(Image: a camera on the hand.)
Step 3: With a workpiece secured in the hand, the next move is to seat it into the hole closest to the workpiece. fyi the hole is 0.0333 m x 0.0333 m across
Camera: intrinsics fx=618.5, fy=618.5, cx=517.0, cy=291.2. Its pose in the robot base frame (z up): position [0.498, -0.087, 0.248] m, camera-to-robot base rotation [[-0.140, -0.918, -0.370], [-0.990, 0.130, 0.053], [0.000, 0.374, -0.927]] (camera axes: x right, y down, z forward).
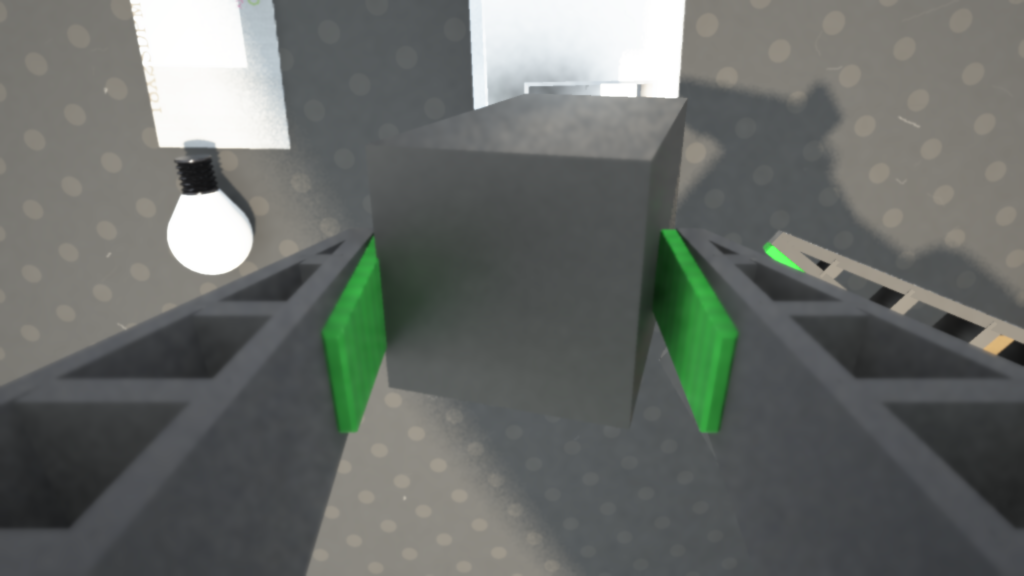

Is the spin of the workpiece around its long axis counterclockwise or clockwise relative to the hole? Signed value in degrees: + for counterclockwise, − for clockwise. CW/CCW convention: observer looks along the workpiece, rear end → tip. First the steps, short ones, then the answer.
Across its tip, its midline runs from (525, 171) to (679, 181)
Matched to the hole, that would run from (525, 173) to (679, 179)
So it's rolled about 1° clockwise
Answer: -1

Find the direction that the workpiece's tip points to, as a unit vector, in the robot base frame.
[-0.02, -0.30, -0.95]

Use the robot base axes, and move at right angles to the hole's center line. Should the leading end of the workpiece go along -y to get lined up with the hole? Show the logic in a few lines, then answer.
Move right ≈ 2.4 mm, along [-0.14, -0.99, 0.00]
Move toward the bottom of the picture ≈ 0.8 mm, along [-0.99, 0.14, 0.00]
y: 2.4 × -0.99 + 0.8 × 0.14 = -2.3 mm
Answer: Yes

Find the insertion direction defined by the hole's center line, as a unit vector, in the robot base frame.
[0.00, 0.00, -1.00]

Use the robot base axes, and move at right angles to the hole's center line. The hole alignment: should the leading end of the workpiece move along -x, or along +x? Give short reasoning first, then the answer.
Move right ≈ 2.4 mm, along [-0.14, -0.99, 0.00]
Move toward the bottom of the picture ≈ 0.8 mm, along [-0.99, 0.14, 0.00]
x: 2.4 × -0.14 + 0.8 × -0.99 = -1.1 mm
Answer: -x

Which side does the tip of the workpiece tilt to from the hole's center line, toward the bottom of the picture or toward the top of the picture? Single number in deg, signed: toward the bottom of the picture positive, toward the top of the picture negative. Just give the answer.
-1
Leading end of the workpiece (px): (599, 176)
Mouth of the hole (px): (589, 148)
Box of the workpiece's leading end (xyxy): [525, 93, 687, 257]
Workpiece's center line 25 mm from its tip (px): (573, 206)
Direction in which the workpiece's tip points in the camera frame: [0.30, -0.37, 0.88]
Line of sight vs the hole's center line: 11°

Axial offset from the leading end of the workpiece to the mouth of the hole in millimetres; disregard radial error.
Hard to tell from nearly end-on: probably 33 to 52 mm. A side view would settle it.
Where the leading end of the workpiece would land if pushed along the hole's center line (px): (580, 145)
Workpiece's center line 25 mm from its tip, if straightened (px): (617, 205)
